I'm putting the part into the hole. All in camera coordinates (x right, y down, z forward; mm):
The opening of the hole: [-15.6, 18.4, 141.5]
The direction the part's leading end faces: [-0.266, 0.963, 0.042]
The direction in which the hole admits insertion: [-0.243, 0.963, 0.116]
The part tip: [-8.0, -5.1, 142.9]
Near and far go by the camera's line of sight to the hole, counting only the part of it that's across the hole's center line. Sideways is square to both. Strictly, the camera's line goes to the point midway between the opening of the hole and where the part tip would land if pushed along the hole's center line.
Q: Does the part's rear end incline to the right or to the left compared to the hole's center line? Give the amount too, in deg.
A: 2 degrees right

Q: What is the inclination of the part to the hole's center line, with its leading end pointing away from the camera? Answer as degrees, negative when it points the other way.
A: -4

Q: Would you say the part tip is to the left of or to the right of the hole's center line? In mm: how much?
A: 1.9 mm right

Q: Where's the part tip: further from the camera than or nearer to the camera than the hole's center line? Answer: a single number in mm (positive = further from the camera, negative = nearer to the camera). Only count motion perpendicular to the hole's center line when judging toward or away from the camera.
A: 4.1
